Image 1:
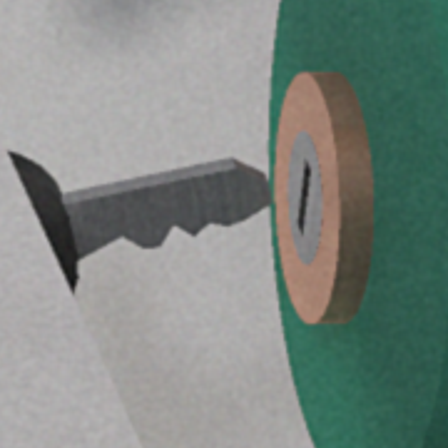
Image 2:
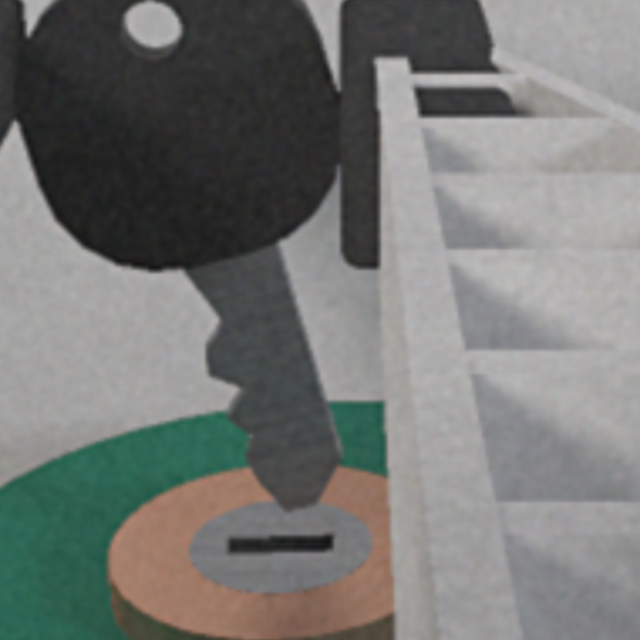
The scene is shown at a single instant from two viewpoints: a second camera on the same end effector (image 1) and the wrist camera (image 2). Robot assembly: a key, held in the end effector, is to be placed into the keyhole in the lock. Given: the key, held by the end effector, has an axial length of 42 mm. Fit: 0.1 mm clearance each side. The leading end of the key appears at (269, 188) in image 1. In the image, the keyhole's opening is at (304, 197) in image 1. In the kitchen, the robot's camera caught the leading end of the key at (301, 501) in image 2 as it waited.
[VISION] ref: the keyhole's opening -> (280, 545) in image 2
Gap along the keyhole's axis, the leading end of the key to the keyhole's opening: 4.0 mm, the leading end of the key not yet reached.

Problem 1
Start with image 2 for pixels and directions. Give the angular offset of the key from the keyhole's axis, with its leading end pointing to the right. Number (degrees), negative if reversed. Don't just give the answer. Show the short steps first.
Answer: Leading end at (301, 501)
30 mm back along its center line: (184, 124)
If it were straight, that would be at (281, 110)
The difference has a component of 98.5 px to the left
At about 14.5 px/mm, that's 98.5 / 14.5 = 6.8 mm
Its back end leans asin(6.8 / 30) = 13° that way, so its leading end points to the right
Answer: 13

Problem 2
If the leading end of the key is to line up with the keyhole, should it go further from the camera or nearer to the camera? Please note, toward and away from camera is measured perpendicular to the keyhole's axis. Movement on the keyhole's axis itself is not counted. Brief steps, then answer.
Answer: Image 2: leading end at (301, 501), keyhole at (280, 545)
Image 1: leading end at (269, 188), keyhole at (304, 197)
Let g be the gap along the axis, d the offset away from image 2's camera, and s the offset to the right in image 2
s ≈ 1.7 mm
In image 2 it looks 3.0 mm out along the axis: 0.87 g + 0.49 d = 3.0
In image 1 it looks -1.0 mm across the axis (down is positive): -0.48 d - 0.88 s = -1.0
Solving: g = 4.0 mm, d = -1.0 mm
Answer: Further
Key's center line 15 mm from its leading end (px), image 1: (122, 219)
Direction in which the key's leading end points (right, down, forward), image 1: [0.98, -0.21, -0.06]
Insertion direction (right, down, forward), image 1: [1.00, -0.01, 0.05]
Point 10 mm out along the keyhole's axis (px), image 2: (274, 422)
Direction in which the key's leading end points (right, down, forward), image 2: [0.27, 0.93, 0.26]
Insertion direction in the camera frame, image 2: [0.04, 0.96, 0.28]
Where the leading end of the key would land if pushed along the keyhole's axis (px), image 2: (304, 551)
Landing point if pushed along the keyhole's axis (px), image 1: (308, 187)

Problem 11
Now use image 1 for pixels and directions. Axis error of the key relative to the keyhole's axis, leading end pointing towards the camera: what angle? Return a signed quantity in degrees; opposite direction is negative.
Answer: 7

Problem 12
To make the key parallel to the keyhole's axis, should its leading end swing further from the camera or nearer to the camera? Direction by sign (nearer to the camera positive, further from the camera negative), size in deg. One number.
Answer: -7
